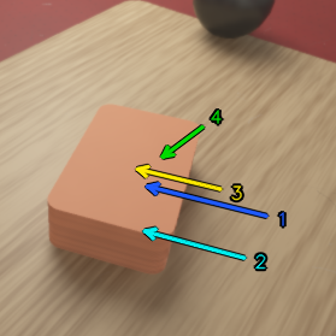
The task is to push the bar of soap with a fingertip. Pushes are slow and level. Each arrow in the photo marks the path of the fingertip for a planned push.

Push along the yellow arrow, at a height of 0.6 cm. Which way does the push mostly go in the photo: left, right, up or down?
left

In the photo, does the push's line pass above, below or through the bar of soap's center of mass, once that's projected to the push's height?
Above it

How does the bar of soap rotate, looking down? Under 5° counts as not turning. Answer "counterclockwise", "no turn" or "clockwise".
counterclockwise
